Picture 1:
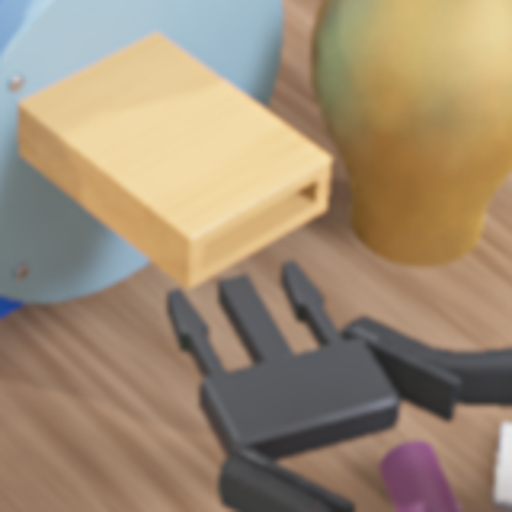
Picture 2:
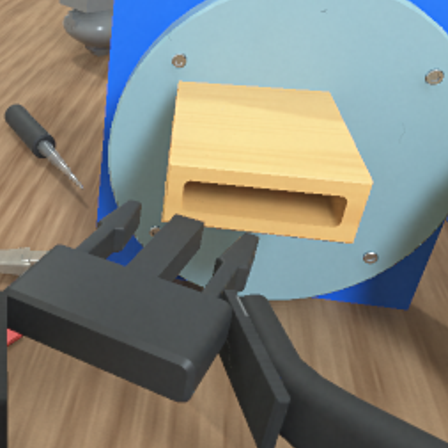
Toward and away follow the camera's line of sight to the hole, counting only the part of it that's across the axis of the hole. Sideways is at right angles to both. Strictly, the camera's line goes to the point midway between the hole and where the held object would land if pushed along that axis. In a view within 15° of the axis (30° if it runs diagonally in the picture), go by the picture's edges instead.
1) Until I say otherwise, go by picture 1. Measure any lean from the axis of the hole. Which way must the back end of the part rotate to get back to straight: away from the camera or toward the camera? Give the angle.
Away from the camera, 13°

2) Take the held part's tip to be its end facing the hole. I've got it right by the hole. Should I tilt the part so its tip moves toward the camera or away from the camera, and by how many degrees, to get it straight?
Tip toward the camera, 13°

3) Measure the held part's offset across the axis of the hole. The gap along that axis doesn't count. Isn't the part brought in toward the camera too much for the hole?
Yes

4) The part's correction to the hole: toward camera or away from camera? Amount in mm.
Away from camera, 5.2 mm.

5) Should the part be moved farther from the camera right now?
Yes

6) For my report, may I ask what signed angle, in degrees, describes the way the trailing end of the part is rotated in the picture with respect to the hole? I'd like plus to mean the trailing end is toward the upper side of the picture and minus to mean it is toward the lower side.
-16°

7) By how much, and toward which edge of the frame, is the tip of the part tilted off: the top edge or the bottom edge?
16° toward the top edge

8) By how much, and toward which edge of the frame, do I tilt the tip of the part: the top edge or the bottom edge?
16° toward the bottom edge

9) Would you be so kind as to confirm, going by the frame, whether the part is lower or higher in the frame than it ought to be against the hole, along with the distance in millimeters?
Lower, 14.5 mm

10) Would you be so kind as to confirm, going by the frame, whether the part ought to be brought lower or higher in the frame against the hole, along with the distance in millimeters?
Higher, 14.5 mm
